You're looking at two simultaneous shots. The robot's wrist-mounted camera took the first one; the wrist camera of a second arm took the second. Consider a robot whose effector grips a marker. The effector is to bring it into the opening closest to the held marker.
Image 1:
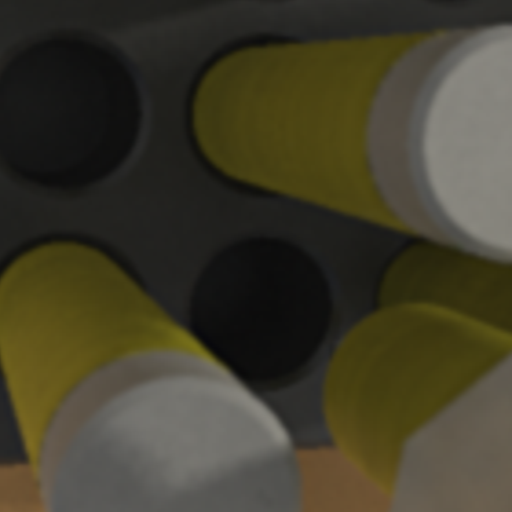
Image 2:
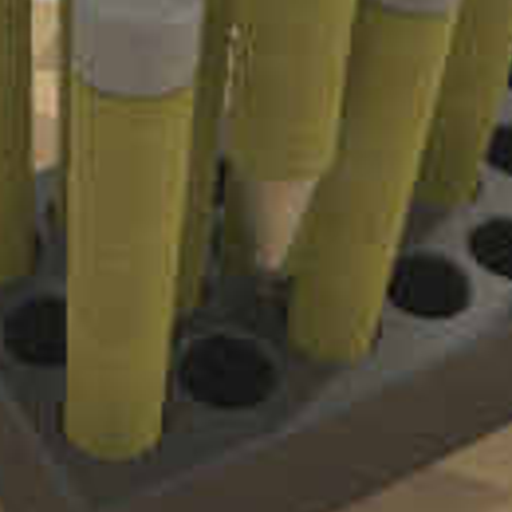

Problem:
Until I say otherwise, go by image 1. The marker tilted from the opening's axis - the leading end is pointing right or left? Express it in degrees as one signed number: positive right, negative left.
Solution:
2

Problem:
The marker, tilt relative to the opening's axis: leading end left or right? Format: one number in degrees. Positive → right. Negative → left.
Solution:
2

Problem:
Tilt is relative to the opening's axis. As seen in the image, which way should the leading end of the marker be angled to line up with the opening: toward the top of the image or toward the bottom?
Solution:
top

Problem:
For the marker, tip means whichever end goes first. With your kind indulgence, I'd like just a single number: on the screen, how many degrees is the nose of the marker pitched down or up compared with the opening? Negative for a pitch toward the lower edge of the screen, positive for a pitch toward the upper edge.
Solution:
-2°
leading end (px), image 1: (335, 347)
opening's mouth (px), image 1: (263, 310)
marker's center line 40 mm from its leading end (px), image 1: (421, 399)
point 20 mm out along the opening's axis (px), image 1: (296, 332)
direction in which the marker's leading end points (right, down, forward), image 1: [-0.26, 0.01, 0.97]
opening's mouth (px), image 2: (226, 367)
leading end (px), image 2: (263, 293)
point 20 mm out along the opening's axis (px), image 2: (237, 300)
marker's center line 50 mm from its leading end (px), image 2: (286, 85)
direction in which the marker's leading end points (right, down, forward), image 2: [0.03, 0.62, 0.78]
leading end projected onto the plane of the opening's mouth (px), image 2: (250, 365)
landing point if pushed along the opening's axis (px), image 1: (296, 322)

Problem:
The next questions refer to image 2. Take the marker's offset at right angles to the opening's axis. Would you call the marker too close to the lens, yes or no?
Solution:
No
